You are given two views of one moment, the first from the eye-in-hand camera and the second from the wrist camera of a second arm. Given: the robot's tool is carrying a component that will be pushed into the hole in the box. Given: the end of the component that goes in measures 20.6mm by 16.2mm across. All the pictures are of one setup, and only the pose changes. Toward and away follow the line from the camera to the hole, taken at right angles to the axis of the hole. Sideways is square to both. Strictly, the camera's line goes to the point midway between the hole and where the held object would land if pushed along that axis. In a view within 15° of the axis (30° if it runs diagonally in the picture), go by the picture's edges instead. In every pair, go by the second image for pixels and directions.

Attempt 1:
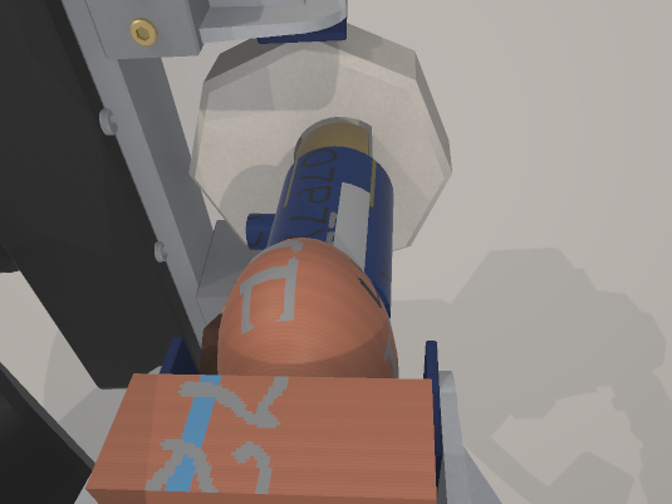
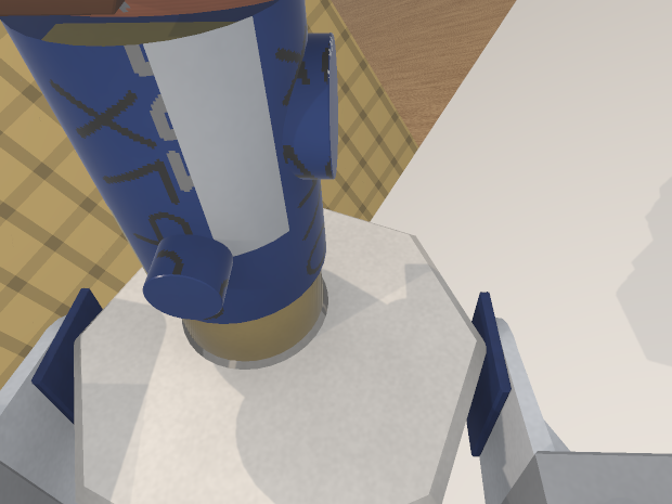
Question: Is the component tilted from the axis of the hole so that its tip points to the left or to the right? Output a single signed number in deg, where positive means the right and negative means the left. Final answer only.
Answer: 0.0
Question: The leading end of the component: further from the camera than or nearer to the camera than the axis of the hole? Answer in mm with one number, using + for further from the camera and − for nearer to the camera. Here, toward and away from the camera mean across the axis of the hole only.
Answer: 0.0

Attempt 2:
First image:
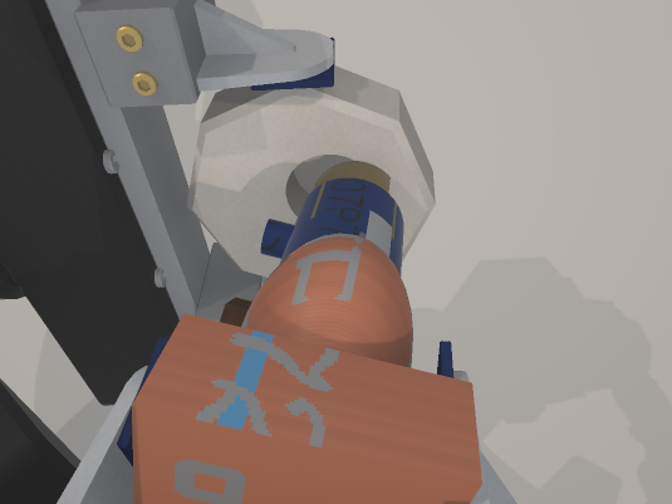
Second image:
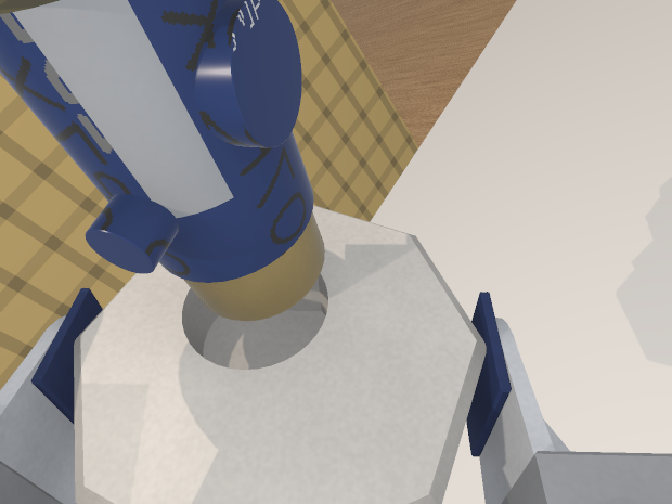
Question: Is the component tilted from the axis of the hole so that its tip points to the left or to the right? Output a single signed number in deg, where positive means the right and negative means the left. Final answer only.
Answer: 9.7
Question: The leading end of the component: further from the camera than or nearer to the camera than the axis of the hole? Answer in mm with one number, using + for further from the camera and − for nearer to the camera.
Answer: 5.2

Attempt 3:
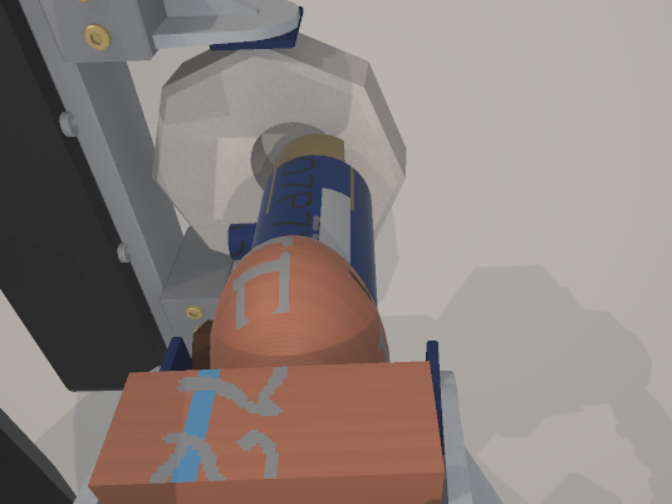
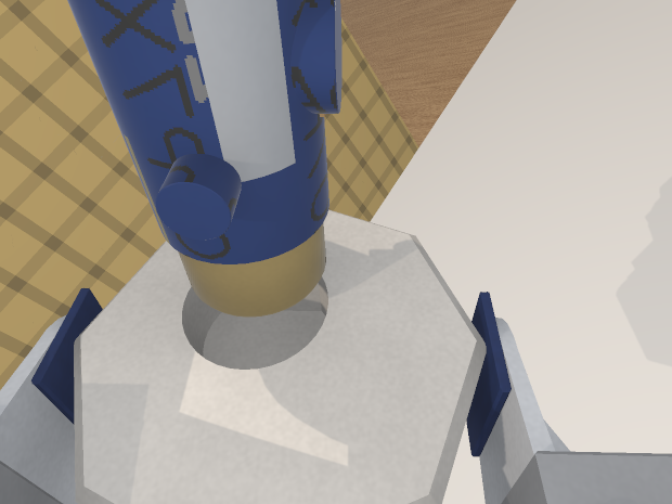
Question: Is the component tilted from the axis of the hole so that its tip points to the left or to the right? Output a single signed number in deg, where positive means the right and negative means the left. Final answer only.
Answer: -1.8
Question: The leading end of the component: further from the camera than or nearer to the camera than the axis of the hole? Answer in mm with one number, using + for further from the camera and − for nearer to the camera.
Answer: 4.7

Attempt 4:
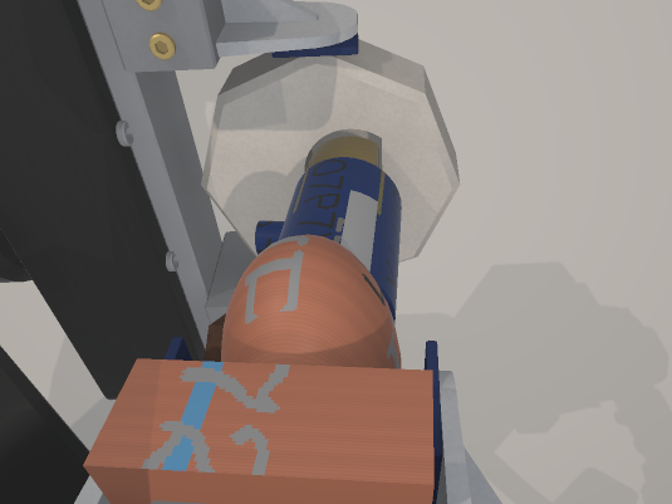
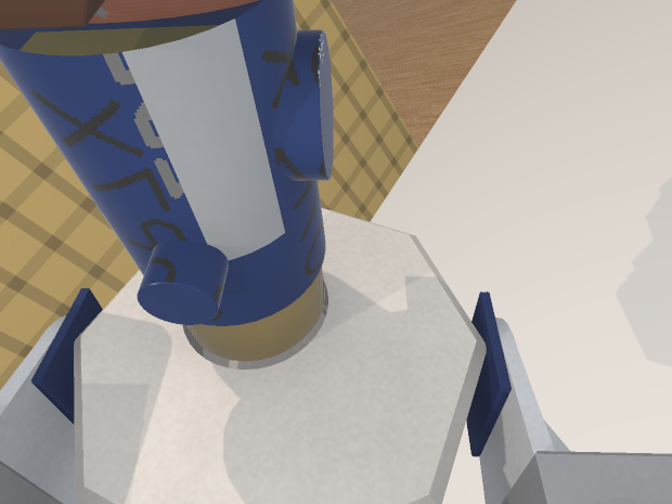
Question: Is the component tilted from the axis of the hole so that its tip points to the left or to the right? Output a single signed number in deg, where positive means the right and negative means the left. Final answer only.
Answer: 2.0
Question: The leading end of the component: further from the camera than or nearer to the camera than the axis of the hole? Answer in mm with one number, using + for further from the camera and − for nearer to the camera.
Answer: -0.1
